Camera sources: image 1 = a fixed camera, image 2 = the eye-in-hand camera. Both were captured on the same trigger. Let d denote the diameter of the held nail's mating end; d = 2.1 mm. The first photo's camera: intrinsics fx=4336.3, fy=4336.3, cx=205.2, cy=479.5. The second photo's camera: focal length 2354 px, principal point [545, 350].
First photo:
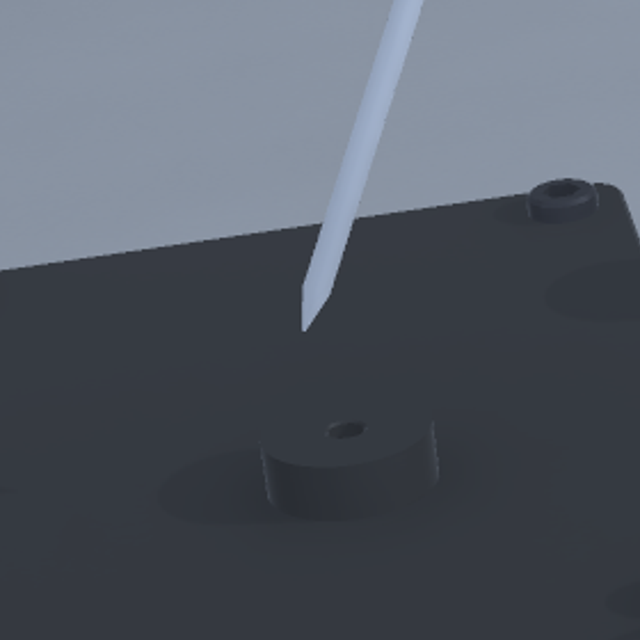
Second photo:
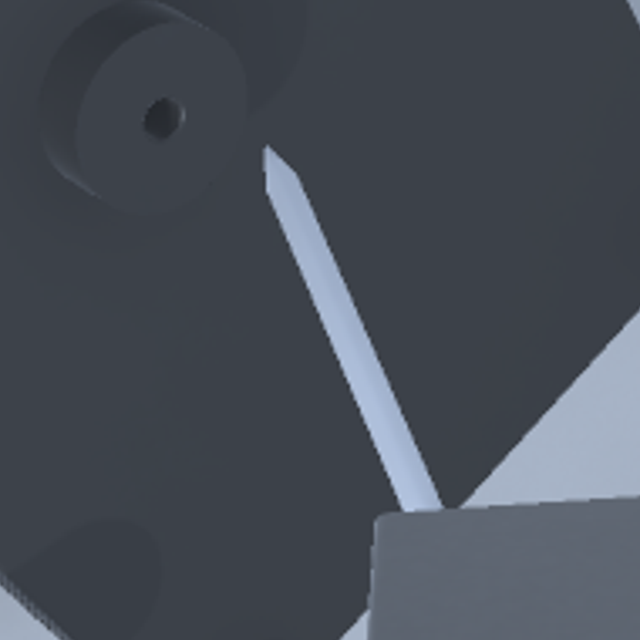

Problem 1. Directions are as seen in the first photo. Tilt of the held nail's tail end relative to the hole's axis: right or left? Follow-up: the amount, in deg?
25° right

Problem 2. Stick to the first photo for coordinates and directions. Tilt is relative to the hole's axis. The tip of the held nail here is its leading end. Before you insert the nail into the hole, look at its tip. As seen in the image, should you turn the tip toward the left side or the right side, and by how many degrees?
The right side, 25 degrees

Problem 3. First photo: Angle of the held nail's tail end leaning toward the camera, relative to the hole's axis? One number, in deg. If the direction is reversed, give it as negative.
-9

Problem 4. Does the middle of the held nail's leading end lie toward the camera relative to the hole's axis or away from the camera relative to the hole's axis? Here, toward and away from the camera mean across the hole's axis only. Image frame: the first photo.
away

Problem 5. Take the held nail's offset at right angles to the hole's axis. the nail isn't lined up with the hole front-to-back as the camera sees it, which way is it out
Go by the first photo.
back, away from the camera

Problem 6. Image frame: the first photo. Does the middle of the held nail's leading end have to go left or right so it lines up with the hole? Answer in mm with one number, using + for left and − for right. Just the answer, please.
-2.1

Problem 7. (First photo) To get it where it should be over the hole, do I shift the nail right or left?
right

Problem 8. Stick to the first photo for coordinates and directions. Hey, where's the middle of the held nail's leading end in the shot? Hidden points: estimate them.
[303, 330]

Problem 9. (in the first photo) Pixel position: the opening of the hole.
[345, 429]

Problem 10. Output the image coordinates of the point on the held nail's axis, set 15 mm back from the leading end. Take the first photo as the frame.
[363, 142]

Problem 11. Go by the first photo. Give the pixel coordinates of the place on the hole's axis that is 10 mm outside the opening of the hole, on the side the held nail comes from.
[329, 308]

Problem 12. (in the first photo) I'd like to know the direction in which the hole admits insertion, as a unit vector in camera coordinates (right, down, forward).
[0.14, 0.90, 0.42]

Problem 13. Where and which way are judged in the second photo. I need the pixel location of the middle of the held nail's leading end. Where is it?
[266, 148]

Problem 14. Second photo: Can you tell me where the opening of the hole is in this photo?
[164, 119]

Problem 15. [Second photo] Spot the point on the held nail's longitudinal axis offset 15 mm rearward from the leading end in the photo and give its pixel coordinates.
[342, 322]

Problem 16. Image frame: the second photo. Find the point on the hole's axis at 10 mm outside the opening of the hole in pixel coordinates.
[255, 172]

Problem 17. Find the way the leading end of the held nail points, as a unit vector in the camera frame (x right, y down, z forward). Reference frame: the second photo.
[-0.37, -0.73, 0.57]

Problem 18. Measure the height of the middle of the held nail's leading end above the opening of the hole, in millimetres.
8.1

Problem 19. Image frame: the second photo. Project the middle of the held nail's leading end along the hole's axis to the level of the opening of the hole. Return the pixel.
[193, 107]

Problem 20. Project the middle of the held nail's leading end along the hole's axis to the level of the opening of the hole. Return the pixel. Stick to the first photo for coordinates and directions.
[317, 427]
